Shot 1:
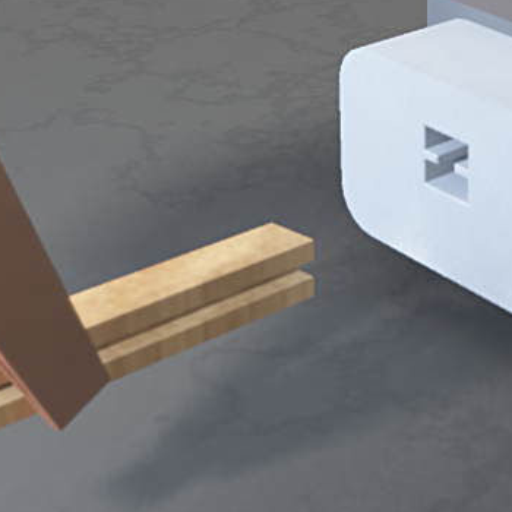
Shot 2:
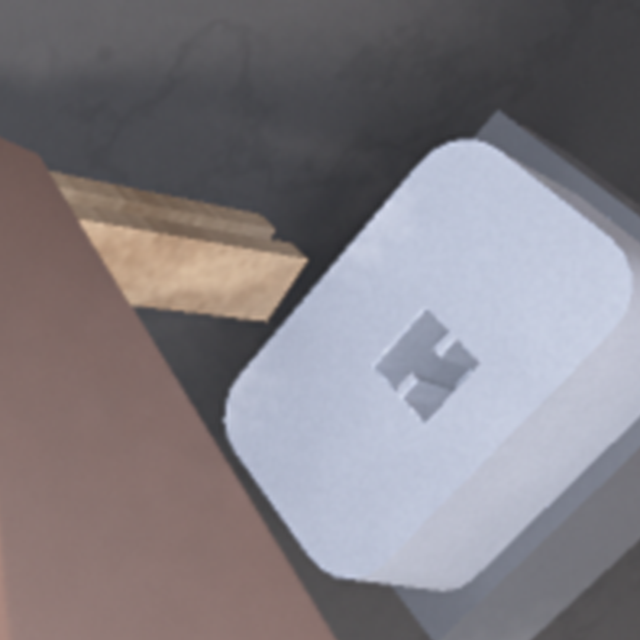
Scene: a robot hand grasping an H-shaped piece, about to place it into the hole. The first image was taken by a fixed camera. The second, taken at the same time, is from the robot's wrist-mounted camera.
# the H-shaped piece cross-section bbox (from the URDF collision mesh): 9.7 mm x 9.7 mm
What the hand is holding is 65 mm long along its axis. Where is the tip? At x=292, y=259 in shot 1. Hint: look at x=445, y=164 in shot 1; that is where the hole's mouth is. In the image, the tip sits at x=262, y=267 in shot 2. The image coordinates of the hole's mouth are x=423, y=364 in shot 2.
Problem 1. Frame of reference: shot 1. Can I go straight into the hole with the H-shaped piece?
No. Swing the H-shaped piece's rear end 7° to the far side, pivoting on its tip. Turn it 2° clockwise, as seen from its rear end. Shift the H-shaped piece 5.3 mm toward the top of the picture and 5.8 mm to the near side. Then push it straight in.
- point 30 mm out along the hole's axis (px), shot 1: x=302, y=219
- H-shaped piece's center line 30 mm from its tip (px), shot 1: x=137, y=320
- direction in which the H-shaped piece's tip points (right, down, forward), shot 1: [0.62, -0.22, 0.75]
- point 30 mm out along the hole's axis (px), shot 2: x=290, y=319
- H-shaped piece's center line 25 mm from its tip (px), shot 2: x=121, y=244
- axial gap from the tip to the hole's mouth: 30.8 mm
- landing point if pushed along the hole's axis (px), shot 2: x=398, y=317
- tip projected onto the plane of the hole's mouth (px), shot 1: x=437, y=201
